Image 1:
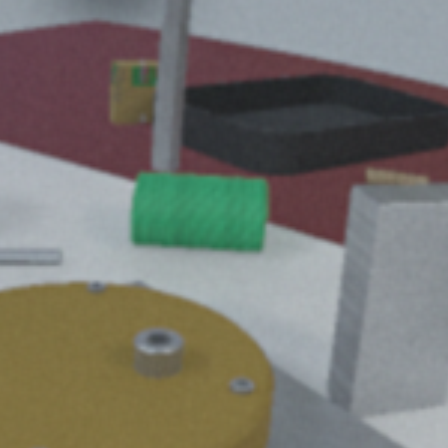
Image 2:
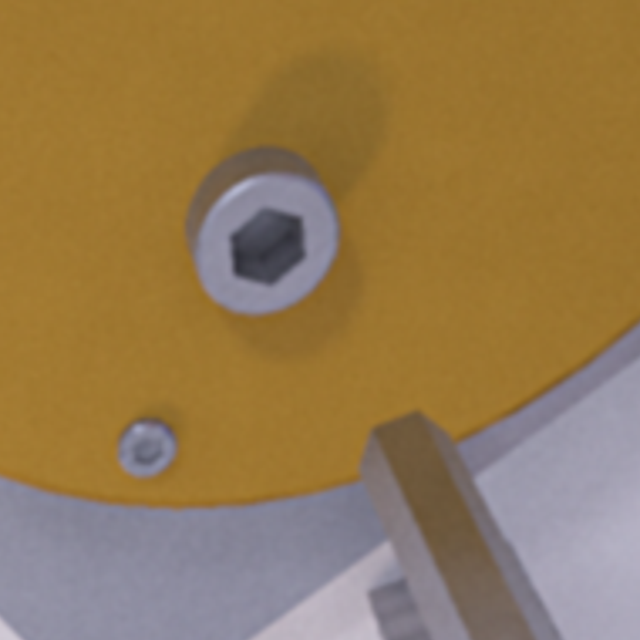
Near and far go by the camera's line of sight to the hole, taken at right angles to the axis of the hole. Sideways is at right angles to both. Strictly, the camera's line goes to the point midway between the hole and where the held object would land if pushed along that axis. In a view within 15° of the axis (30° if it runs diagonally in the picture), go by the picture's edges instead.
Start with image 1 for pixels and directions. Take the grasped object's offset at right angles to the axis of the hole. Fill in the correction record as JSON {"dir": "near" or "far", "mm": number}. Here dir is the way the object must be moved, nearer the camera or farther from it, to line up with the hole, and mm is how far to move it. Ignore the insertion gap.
{"dir": "near", "mm": 2.9}

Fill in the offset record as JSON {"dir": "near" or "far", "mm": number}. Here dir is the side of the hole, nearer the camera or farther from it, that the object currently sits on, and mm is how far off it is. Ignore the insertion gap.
{"dir": "far", "mm": 2.9}

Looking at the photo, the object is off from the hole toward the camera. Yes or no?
No
